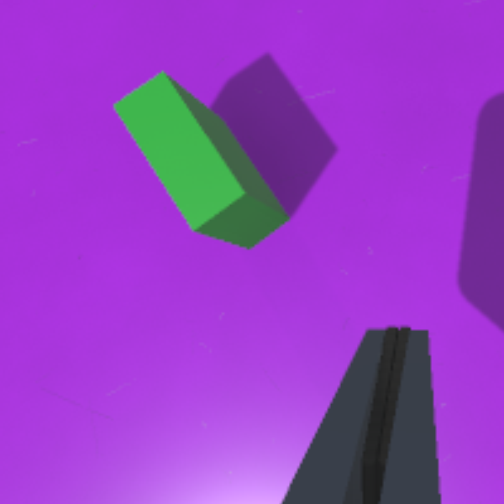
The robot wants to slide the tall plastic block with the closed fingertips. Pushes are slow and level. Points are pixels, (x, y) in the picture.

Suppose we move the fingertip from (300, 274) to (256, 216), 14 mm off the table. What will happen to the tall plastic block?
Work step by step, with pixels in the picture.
In the picture, it goes mostly up.
The center of mass is at (210, 167). Projected to the push's height, it's at (225, 177).
The push's line passes through the center of mass.
Pushing up, through the center of mass, slides it with almost no turn.
Answer: It slides along with almost no turn.
